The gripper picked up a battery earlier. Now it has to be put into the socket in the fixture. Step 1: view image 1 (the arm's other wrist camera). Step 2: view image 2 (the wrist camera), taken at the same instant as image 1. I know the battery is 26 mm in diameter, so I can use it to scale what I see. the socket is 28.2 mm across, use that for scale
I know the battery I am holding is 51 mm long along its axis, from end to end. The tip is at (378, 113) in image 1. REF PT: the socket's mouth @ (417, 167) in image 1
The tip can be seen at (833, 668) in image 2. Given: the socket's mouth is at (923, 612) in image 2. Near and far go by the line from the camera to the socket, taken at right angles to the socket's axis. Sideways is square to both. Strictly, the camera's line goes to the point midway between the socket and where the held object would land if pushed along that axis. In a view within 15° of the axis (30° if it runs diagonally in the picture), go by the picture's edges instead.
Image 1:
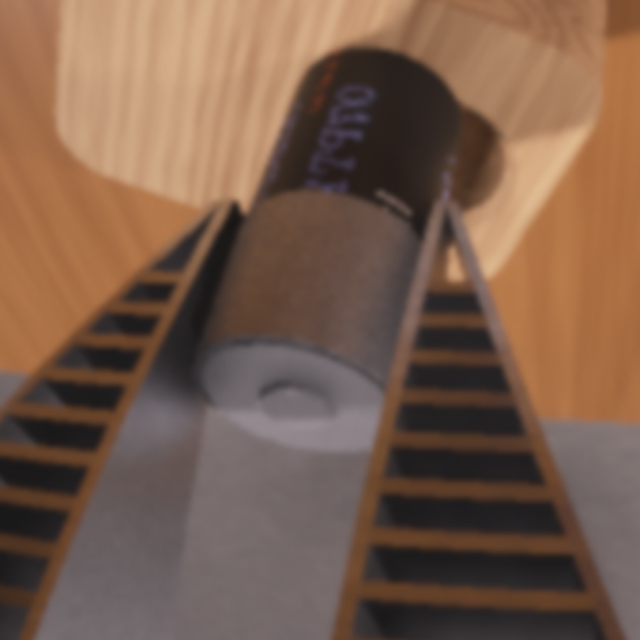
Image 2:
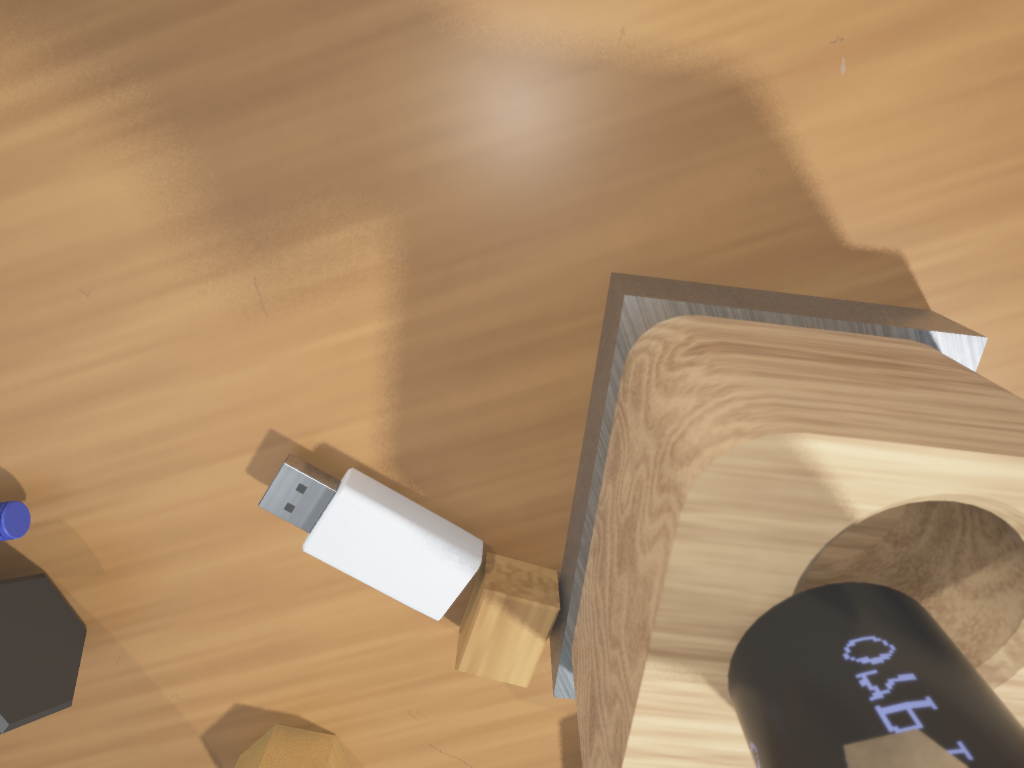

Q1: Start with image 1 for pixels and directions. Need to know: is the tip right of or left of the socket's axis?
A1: left
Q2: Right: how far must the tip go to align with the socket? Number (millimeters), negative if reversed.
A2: 8.0
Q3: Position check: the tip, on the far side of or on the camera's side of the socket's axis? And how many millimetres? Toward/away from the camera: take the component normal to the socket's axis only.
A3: 9.5 mm to the camera's side
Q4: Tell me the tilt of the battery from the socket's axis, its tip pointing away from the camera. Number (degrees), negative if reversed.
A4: -1
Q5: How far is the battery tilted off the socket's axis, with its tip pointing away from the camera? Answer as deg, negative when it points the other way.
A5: -1
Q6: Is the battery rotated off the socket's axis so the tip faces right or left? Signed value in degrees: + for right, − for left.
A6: 1
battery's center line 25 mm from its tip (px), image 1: (340, 239)
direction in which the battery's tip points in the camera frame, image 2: [-0.01, -0.36, 0.93]
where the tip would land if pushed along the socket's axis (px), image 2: (832, 666)
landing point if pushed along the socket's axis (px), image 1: (378, 111)
